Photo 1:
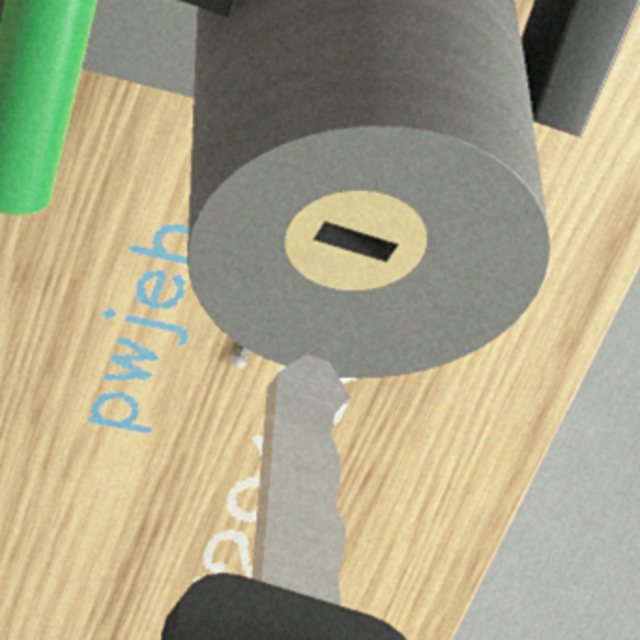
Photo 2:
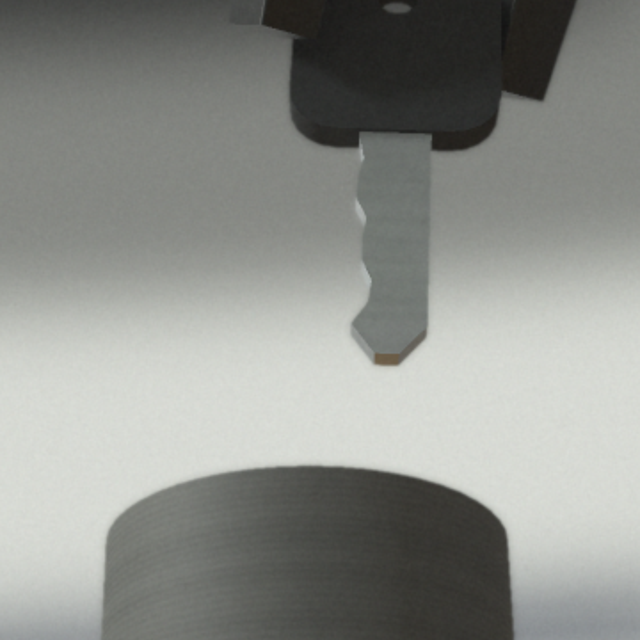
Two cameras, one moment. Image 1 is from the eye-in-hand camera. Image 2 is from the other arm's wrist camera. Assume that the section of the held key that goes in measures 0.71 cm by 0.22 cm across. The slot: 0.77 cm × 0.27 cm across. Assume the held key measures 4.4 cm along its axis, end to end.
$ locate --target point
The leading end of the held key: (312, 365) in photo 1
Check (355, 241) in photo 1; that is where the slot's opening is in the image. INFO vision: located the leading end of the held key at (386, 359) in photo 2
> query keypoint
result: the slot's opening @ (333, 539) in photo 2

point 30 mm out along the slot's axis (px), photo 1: (368, 505)
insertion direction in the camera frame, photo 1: [-0.01, -0.73, 0.68]
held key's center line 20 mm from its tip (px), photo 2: (392, 174)
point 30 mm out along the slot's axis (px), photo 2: (329, 235)
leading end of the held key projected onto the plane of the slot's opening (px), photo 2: (391, 538)
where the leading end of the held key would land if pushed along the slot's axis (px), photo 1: (309, 225)
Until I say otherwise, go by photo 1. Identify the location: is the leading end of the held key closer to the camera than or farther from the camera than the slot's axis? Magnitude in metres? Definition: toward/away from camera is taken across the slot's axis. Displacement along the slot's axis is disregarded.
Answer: 0.0024 m closer
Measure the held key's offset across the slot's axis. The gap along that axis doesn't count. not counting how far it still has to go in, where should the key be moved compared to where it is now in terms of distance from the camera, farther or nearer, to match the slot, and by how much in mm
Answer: farther, 2.4 mm
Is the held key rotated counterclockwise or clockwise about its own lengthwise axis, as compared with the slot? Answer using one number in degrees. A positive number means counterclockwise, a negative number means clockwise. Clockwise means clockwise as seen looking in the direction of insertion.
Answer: -1
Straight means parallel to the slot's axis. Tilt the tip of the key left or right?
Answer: Left
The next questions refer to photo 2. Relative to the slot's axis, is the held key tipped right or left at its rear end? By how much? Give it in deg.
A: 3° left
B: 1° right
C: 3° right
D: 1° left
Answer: C
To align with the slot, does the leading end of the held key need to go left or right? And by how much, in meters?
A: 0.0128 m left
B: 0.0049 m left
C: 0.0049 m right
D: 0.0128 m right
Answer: B
